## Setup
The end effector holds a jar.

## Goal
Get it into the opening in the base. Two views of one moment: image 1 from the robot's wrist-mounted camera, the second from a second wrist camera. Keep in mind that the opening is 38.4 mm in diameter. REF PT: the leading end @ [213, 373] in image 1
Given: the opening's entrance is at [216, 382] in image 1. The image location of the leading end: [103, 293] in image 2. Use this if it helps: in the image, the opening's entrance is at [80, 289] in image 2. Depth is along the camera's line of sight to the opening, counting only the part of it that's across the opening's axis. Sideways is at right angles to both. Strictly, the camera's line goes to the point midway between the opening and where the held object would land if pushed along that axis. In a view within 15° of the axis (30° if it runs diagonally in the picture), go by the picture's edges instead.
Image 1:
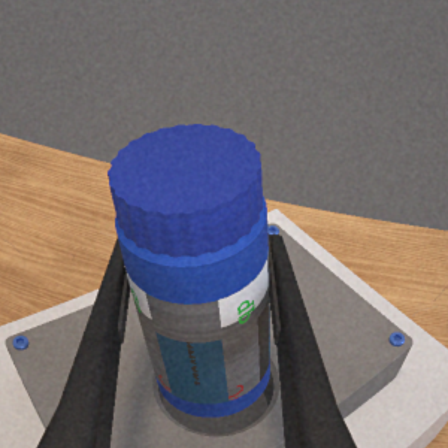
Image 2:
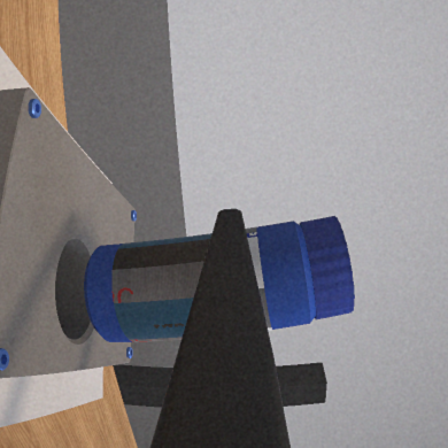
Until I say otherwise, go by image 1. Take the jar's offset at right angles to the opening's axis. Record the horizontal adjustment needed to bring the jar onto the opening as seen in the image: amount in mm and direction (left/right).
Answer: 1.0 mm right
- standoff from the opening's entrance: 10.1 mm
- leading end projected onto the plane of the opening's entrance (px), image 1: [212, 387]
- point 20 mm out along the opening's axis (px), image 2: [131, 292]
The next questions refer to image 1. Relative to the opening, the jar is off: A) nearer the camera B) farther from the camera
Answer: A
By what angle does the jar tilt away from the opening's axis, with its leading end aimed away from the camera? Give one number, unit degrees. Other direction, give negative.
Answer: -2
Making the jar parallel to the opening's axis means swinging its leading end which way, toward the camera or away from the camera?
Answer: away
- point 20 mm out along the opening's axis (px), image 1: [218, 351]
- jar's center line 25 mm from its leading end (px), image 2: [170, 289]
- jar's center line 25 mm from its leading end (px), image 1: [206, 327]
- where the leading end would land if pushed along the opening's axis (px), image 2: [77, 292]
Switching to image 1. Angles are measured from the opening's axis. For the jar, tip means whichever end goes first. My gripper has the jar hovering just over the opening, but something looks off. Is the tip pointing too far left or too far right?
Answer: Too far right.
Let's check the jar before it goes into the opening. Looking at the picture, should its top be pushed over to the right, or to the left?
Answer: Right
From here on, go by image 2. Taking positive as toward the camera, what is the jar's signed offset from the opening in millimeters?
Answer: +2.4 mm
